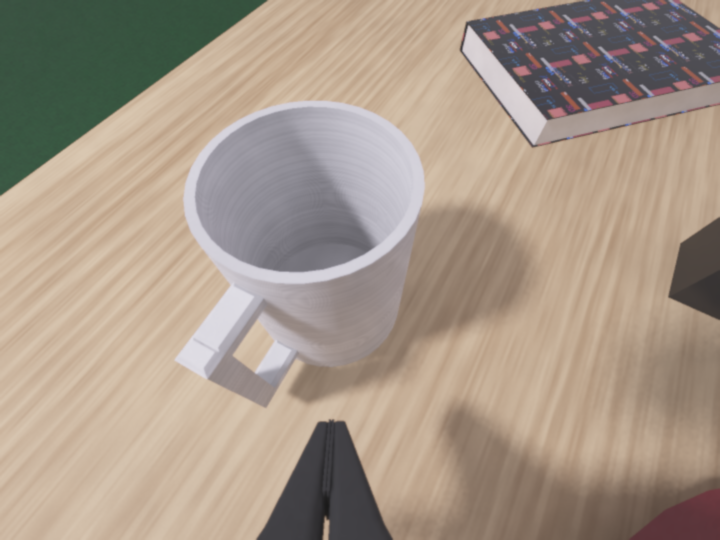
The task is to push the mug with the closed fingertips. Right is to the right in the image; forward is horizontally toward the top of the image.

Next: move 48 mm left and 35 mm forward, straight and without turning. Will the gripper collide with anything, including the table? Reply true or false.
true
